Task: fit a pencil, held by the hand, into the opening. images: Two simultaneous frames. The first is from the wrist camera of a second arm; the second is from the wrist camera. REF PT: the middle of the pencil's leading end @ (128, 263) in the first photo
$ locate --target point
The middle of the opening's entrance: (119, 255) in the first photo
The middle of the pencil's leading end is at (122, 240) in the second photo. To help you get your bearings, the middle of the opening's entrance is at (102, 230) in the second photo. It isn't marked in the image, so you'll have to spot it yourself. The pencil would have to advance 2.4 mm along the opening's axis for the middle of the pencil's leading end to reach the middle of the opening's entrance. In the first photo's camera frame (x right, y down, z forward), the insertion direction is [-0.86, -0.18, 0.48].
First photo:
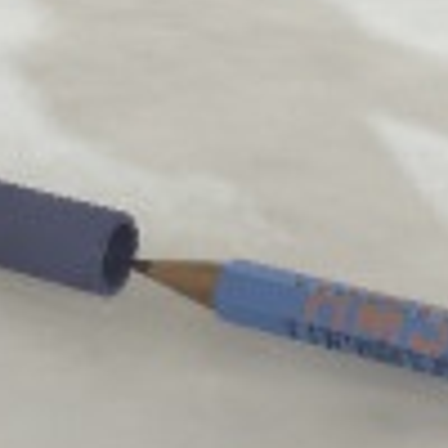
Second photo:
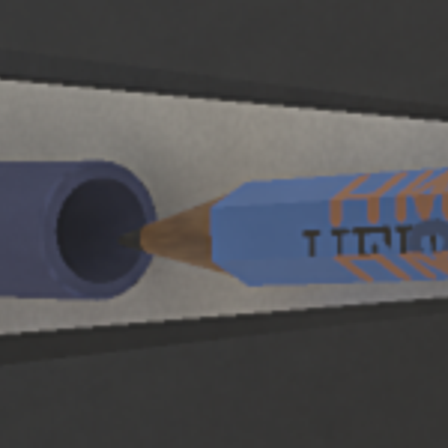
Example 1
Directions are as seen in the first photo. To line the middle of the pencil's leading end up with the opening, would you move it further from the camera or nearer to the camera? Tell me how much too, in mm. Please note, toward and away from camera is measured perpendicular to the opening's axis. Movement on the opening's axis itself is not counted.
1 mm further

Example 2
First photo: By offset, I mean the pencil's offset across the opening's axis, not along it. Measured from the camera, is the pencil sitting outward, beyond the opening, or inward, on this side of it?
Inward

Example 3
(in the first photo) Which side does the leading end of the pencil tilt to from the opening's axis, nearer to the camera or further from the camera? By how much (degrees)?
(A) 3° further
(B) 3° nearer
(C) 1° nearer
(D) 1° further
B

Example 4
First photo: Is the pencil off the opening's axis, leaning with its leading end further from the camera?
No

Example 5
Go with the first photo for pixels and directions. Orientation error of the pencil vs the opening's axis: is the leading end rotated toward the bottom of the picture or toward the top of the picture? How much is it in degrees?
1° down

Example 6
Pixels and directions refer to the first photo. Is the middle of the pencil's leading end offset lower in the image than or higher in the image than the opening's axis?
Lower

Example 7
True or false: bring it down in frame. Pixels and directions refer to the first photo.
False
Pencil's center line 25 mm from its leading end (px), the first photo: (264, 297)
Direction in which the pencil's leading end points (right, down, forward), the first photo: [-0.88, -0.18, 0.44]
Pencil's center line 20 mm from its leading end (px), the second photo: (259, 233)
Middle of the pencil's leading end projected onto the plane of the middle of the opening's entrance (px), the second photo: (106, 240)
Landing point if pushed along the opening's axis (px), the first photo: (115, 260)

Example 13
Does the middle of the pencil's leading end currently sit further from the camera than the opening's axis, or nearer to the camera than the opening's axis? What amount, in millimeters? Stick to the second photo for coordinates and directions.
1 mm further

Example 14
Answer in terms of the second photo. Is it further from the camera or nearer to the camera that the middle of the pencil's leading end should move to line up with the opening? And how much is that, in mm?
1 mm nearer

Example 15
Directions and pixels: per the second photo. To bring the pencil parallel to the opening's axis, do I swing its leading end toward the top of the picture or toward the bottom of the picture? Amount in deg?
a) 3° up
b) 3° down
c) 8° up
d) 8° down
a

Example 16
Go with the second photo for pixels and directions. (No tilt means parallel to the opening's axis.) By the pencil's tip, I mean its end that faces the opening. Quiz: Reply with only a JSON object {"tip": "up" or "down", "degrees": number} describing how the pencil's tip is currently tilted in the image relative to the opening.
{"tip": "down", "degrees": 3}
